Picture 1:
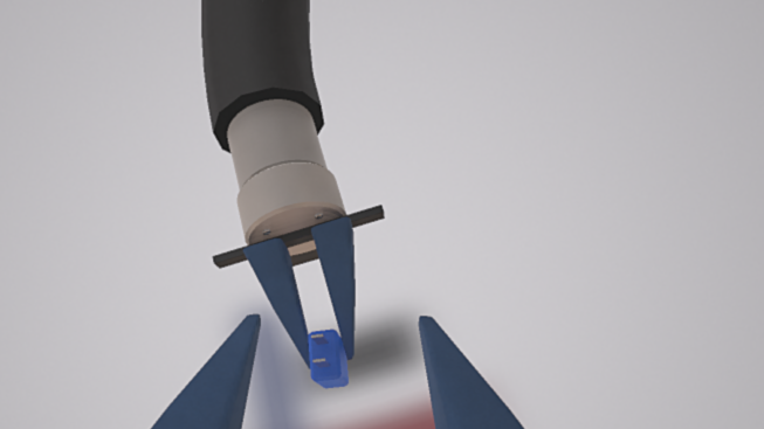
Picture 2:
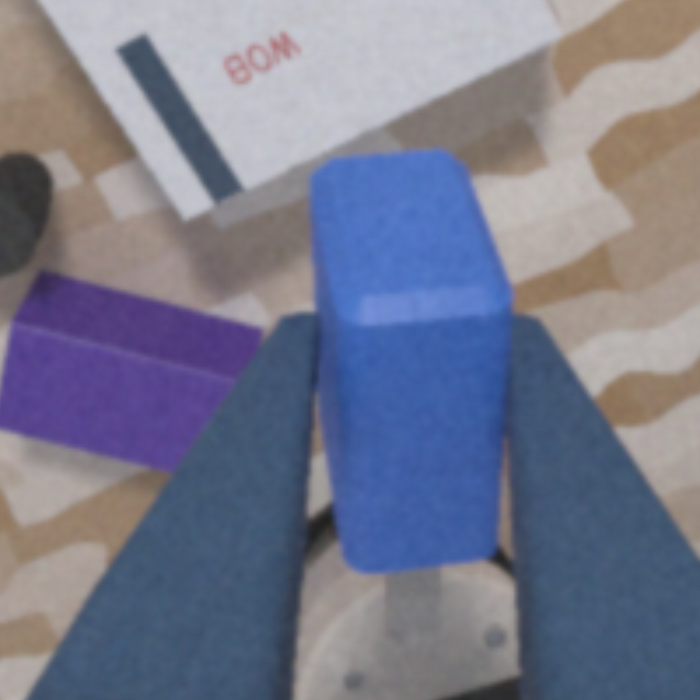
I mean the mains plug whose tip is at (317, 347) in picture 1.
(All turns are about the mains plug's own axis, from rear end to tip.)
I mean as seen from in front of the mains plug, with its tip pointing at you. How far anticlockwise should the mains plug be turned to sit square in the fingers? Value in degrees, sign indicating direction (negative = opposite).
+10
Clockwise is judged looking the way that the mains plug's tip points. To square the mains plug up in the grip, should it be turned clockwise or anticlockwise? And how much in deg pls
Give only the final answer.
10 deg clockwise
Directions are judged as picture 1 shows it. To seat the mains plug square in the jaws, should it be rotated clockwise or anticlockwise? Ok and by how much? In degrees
10 deg anticlockwise
